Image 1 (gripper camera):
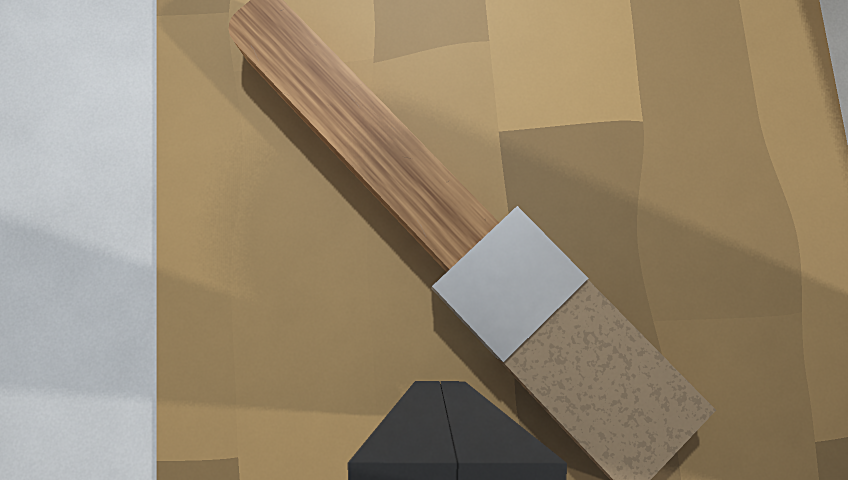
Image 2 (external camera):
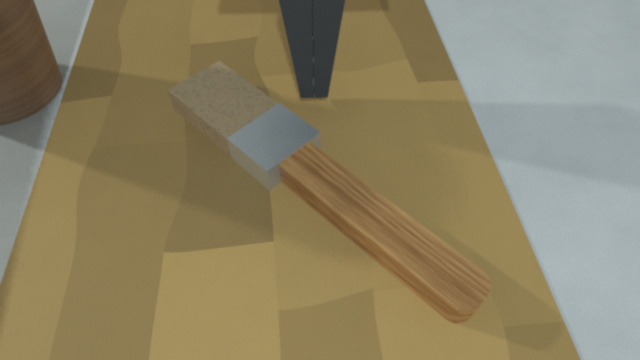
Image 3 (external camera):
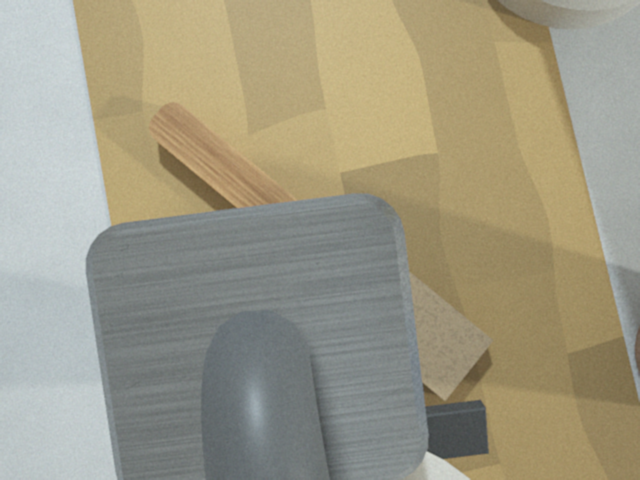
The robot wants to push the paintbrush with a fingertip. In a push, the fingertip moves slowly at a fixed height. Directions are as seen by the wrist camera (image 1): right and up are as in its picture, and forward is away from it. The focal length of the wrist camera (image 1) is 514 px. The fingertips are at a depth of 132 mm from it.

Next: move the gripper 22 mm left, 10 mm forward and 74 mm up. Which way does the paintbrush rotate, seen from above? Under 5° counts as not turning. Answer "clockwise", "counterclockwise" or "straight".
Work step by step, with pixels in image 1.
The push goes from (439, 408) to (358, 128).
In image 1, it goes mostly up.
The center of mass is at (467, 243).
The push's line passes left of the center of mass.
Pushing up, left of the center of mass, turns it clockwise.
Answer: clockwise
